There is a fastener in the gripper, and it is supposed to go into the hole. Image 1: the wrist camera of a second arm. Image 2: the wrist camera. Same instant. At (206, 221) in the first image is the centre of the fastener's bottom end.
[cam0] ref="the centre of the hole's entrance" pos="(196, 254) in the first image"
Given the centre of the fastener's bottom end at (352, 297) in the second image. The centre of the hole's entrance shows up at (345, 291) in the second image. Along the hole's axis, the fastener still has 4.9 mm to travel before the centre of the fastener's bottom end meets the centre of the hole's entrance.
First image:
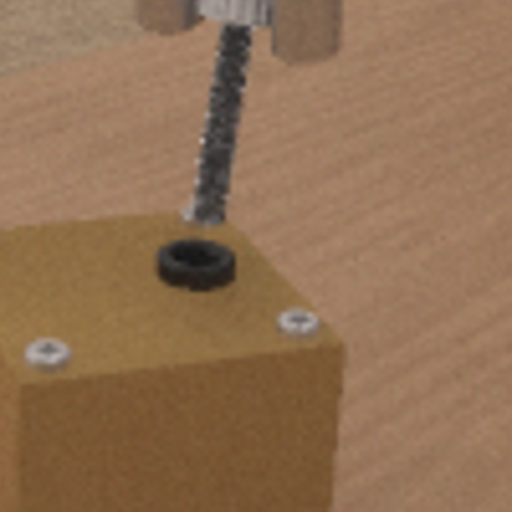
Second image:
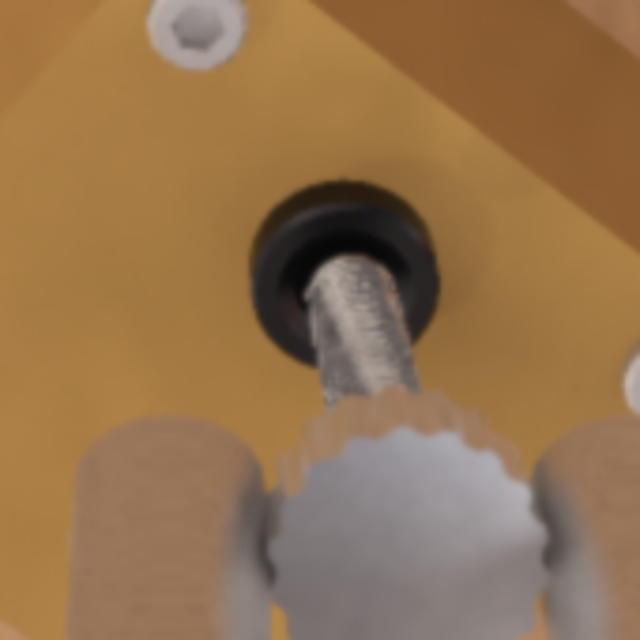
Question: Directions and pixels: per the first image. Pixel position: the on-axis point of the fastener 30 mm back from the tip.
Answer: (235, 39)
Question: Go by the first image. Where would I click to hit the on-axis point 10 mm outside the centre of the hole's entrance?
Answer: (200, 196)
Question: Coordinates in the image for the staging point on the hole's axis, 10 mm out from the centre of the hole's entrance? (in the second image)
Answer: (355, 373)
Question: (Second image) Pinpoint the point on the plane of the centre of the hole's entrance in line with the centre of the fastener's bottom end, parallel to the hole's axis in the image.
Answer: (347, 259)
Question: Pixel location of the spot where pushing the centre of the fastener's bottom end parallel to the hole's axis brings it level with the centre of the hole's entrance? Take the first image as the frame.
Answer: (204, 249)
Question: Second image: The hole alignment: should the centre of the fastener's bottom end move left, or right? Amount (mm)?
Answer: Left, 0.4 mm
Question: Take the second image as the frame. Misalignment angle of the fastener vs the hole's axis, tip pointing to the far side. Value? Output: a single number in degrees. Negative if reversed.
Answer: 11
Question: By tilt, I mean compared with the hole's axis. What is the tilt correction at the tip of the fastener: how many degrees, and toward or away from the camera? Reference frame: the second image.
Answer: 11° toward the camera
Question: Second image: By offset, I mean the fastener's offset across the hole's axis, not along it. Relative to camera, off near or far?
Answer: Near
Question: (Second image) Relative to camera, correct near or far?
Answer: Far
